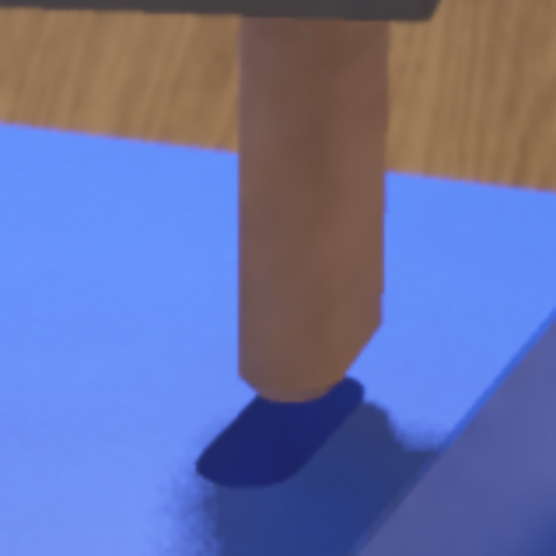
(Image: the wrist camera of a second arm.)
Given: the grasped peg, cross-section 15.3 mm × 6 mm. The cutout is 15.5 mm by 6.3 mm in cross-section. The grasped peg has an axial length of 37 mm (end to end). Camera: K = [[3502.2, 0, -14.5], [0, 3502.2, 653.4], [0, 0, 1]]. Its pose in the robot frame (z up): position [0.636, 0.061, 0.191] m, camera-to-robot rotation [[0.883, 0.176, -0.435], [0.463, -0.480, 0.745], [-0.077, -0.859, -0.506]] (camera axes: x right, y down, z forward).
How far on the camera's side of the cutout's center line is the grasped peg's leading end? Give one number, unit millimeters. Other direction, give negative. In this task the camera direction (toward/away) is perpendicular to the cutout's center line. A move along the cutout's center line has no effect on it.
0.9

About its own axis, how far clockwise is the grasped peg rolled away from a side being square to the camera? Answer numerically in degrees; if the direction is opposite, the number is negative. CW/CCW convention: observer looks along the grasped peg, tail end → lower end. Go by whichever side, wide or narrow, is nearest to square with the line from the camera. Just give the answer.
14

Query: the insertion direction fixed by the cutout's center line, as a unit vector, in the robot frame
[0.00, 0.00, -1.00]

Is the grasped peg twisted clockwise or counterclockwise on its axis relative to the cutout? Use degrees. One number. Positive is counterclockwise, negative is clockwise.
9

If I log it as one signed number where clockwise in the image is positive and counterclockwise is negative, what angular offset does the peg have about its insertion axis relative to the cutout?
-9°

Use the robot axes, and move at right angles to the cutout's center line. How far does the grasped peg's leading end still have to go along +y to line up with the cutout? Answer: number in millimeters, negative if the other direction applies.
0.1

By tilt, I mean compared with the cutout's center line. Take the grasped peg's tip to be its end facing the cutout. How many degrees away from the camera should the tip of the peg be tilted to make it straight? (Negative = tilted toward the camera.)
7°

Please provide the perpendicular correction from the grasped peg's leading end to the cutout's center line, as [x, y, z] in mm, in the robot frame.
[-2.1, 0.1, 0.0]

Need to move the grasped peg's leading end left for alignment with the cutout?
yes

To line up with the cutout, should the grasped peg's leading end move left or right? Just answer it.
left

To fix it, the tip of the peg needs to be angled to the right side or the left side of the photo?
It needs to be angled to the right side.

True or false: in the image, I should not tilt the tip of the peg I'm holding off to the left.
True

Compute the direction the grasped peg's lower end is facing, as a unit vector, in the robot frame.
[0.01, -0.12, -0.99]
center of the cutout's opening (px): [281, 427]
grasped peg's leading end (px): [311, 363]
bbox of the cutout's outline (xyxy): [194, 370, 366, 488]
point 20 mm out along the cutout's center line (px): [269, 105]
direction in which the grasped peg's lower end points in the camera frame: [0.03, 0.91, 0.41]
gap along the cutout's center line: 4.5 mm
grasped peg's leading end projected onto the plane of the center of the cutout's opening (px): [313, 433]
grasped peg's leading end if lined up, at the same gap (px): [278, 358]
